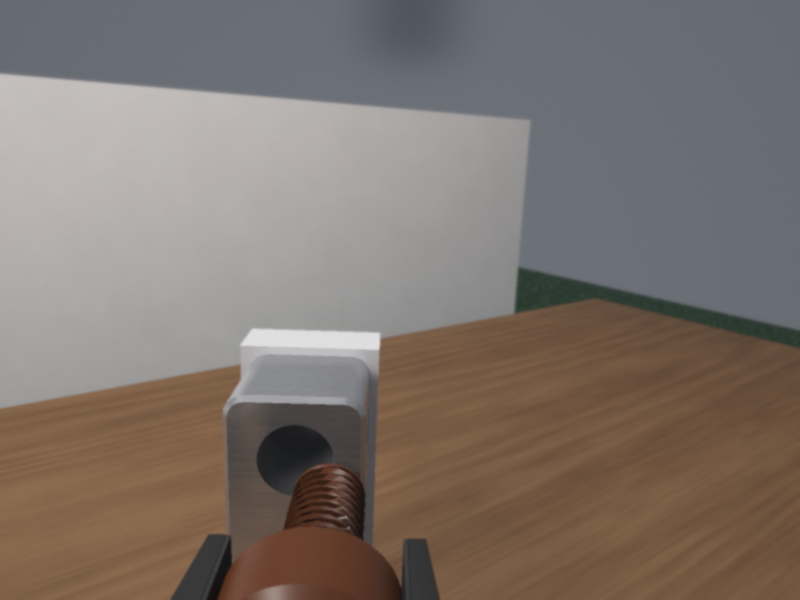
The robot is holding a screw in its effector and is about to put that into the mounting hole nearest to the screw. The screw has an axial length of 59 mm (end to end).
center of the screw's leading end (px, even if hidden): [329, 493]
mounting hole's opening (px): [295, 460]
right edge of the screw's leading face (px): [362, 500]
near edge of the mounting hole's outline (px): [303, 425]
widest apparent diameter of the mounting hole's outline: 78 px
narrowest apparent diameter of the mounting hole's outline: 70 px
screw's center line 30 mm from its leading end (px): [317, 569]
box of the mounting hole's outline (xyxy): [256, 425, 334, 495]
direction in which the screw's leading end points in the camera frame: [-0.02, -0.27, 0.96]
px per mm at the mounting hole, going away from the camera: 3.4
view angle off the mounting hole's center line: 29.0°
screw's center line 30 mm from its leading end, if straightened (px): [317, 565]
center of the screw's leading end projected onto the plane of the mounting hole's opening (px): [330, 490]
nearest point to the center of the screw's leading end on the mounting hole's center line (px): [294, 464]
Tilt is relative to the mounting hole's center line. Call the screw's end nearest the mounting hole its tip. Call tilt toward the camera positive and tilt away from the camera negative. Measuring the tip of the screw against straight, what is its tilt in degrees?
+2.2°
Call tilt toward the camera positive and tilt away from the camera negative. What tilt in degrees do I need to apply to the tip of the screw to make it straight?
-2.2°
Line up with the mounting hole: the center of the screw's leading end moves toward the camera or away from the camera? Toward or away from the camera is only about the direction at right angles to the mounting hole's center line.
toward
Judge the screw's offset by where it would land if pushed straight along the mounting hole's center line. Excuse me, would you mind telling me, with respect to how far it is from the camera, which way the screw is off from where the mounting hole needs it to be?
Too far from the camera
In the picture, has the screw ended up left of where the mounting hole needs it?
No
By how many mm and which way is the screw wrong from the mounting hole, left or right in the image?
10.9 mm right
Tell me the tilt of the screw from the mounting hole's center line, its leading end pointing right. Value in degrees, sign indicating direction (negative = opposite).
-0.5
